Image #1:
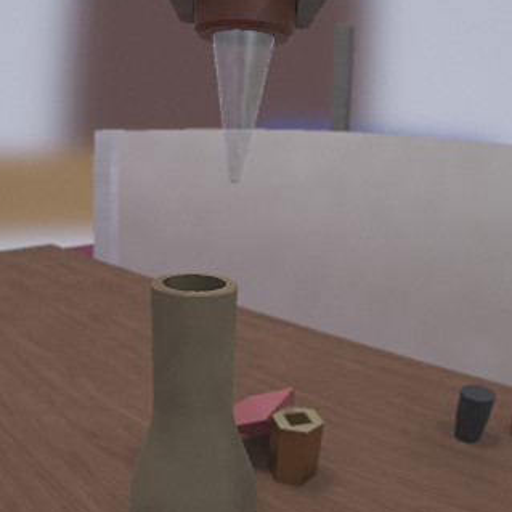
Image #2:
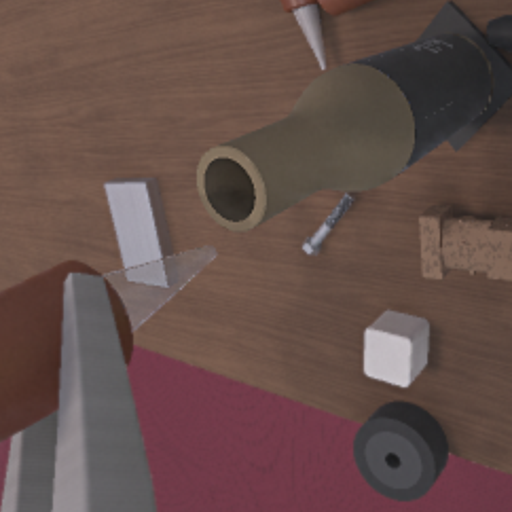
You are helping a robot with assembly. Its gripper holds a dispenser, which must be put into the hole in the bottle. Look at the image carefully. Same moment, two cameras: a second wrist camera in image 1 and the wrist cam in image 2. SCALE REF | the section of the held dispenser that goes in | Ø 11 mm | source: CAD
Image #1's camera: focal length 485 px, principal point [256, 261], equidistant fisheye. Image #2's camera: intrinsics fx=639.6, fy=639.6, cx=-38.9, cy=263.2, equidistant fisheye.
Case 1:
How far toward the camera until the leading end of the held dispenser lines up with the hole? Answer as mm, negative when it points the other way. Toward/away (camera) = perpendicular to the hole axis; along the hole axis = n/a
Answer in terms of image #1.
-11

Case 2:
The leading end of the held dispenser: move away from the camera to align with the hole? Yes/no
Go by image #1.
yes

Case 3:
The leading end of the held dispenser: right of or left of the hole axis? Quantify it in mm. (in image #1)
right, 7 mm

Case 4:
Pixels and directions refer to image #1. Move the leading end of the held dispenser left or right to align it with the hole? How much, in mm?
left, 7 mm

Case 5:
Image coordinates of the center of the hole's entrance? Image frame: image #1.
[194, 282]

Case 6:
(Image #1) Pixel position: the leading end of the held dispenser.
[235, 181]

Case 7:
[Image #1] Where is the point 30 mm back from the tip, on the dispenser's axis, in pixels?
[244, 17]

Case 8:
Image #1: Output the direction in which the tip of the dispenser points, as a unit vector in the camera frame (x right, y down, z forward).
[-0.05, 0.97, 0.22]

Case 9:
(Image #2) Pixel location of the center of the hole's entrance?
[228, 190]

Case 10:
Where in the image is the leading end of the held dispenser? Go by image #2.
[211, 251]

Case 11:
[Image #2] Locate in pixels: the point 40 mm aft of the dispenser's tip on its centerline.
[17, 356]

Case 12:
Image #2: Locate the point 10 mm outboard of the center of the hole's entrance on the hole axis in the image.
[197, 205]

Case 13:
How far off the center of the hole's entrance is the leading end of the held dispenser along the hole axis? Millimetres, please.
22 mm

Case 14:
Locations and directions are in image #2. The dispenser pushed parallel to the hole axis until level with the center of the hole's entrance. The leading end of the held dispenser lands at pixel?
[283, 210]

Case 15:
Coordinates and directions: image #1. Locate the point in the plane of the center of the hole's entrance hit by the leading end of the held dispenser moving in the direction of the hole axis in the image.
[230, 300]

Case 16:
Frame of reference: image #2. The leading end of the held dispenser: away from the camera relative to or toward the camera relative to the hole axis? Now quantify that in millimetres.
toward, 11 mm

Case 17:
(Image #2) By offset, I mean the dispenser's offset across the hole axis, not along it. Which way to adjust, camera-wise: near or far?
Far.

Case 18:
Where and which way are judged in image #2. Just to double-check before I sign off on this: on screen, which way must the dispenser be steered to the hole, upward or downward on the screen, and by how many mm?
Upward, 8 mm

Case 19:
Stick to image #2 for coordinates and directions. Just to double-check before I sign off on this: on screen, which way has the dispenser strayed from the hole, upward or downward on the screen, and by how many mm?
Downward, 8 mm
